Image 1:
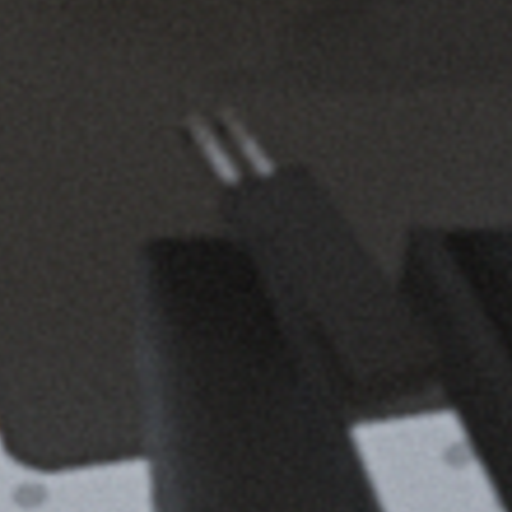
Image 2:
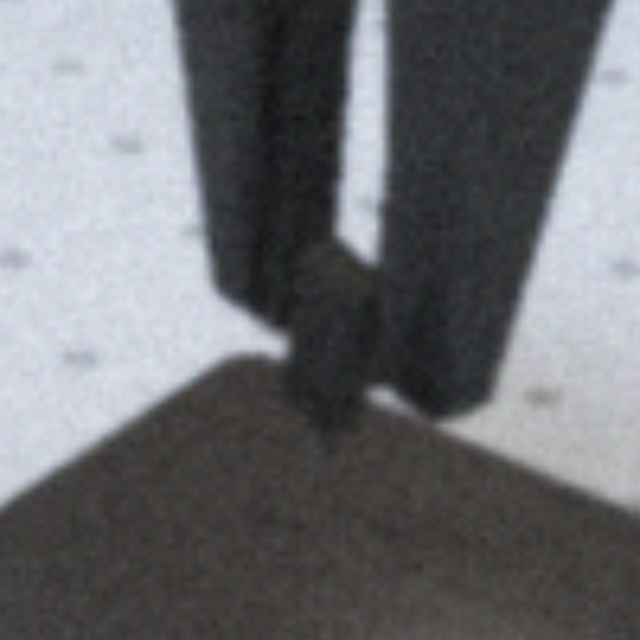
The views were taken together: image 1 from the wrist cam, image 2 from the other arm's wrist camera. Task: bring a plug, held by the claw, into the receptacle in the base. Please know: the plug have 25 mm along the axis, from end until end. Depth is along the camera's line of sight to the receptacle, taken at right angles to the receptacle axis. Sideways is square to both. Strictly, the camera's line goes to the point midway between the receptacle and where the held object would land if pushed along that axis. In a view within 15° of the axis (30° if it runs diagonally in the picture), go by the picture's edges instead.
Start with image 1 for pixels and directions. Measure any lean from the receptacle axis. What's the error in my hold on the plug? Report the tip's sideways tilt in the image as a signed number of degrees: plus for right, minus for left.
-10.1°

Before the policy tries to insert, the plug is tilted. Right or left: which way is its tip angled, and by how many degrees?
Left, 10.1 degrees

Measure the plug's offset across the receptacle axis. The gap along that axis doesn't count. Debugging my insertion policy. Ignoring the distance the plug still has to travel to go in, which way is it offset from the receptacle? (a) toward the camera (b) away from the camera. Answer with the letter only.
a

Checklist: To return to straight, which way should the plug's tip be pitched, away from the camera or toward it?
The tip should be pitched 17.6° away from the camera.

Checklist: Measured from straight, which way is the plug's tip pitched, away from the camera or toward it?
The tip is pitched 17.6° toward the camera.
